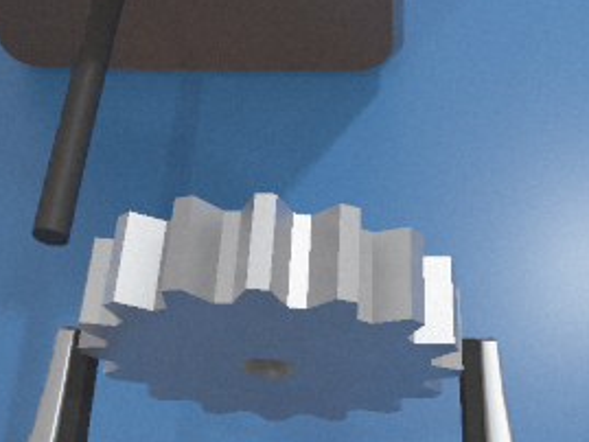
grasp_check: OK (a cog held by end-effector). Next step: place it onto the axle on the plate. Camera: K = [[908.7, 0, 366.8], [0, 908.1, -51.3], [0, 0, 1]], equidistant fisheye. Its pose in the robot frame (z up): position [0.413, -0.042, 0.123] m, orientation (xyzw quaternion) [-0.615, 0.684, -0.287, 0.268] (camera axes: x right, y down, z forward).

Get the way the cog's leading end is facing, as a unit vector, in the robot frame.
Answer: [0.99, -0.11, 0.00]

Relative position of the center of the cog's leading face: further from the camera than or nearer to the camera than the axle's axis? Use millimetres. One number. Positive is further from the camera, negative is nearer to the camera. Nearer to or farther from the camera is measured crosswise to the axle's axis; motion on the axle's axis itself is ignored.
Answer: -13.8

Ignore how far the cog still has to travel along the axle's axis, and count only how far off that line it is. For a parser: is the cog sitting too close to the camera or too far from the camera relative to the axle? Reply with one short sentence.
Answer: It is too close to the camera.

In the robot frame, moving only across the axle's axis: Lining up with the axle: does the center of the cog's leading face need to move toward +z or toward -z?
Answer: -z

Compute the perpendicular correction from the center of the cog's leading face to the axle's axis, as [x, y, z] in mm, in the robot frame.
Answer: [3.4, 32.4, -5.2]

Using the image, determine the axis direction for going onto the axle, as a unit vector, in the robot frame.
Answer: [0.99, -0.11, 0.00]

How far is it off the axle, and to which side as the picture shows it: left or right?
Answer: 30.0 mm to the right

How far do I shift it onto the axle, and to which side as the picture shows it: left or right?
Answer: 30.0 mm to the left

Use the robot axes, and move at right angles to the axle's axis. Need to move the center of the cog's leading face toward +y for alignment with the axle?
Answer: yes
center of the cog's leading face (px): (273, 286)
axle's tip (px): (50, 237)
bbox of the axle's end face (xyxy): [31, 228, 68, 246]
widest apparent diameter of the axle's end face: 38 px
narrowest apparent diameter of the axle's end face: 16 px
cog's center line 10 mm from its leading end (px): (268, 360)
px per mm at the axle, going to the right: 7.1
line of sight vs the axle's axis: 65°
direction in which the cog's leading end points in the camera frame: [0.01, -0.69, 0.72]
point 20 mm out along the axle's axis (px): (22, 369)
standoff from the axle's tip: 8.2 mm
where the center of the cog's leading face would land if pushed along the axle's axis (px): (277, 229)
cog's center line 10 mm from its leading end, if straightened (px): (269, 360)
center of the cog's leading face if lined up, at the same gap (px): (38, 289)
